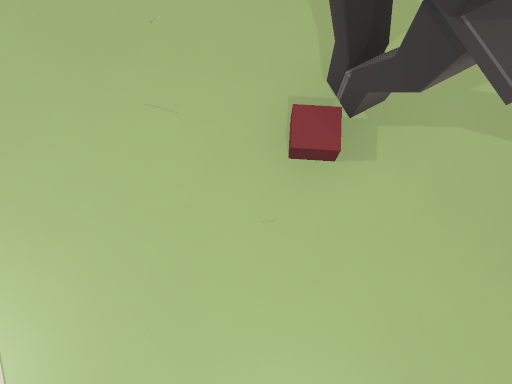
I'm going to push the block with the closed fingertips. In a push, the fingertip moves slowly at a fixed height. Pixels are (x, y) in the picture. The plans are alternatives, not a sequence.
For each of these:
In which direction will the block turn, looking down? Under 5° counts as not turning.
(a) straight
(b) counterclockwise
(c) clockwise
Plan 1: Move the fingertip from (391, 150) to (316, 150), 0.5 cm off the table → c
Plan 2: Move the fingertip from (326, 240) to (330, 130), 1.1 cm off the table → b
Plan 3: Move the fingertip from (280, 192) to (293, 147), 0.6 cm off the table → c
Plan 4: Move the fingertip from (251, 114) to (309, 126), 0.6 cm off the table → c
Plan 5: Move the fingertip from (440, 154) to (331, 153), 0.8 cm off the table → c
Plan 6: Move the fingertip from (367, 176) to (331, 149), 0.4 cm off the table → c
